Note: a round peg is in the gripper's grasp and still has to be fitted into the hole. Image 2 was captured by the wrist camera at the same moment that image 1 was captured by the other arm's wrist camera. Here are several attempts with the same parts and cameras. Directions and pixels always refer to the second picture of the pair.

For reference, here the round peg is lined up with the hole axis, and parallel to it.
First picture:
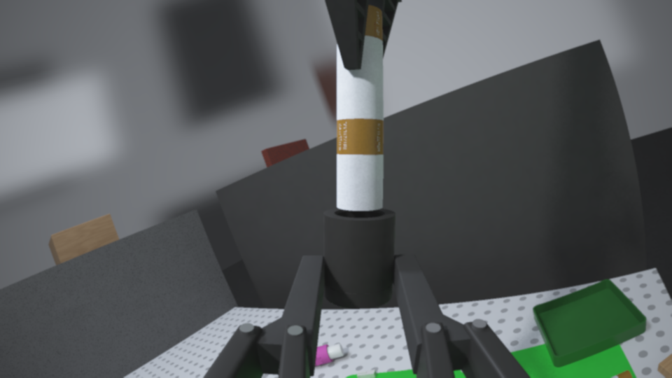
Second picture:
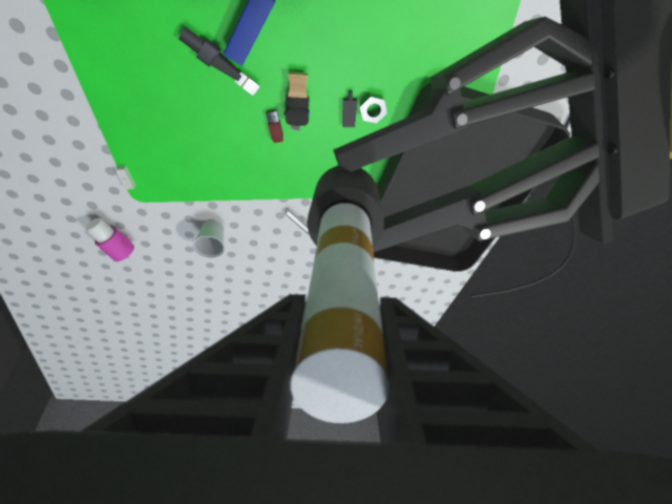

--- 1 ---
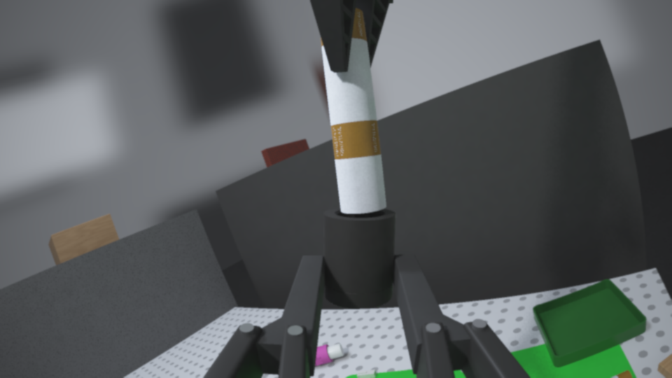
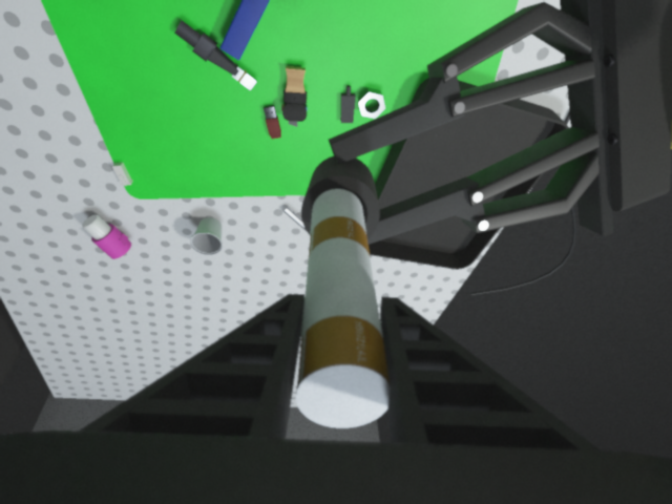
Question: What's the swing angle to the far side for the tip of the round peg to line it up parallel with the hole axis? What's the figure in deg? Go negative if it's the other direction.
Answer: +6

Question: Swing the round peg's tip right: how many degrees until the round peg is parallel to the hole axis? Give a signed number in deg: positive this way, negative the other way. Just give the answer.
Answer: +3

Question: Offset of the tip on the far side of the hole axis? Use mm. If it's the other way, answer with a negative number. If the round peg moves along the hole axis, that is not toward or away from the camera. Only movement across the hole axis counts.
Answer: -1.4
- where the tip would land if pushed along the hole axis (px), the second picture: (337, 210)
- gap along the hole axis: 1.9 mm

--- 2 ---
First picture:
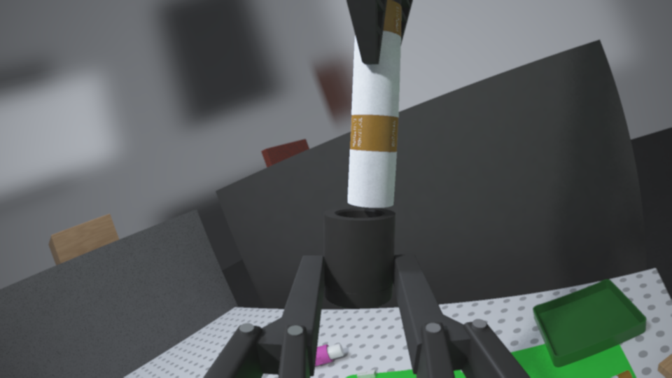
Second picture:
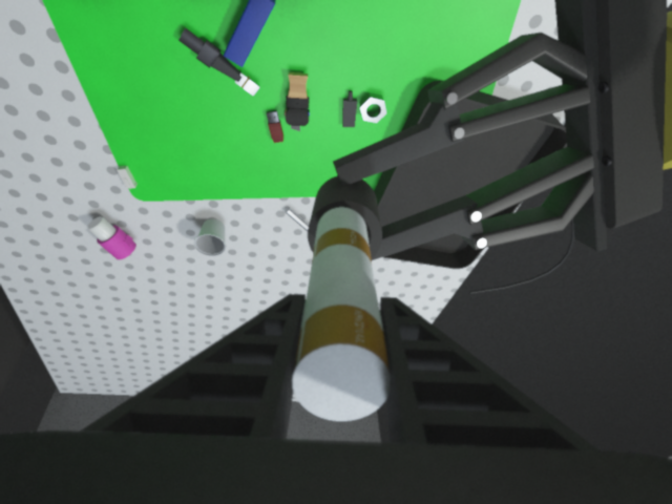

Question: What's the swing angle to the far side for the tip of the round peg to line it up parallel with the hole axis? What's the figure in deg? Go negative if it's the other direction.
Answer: -3

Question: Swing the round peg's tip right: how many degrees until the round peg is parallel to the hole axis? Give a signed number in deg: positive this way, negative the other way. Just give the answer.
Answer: +1

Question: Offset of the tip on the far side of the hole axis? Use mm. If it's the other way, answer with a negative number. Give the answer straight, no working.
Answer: -4.6
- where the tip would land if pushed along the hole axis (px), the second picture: (341, 226)
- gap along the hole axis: 4.6 mm
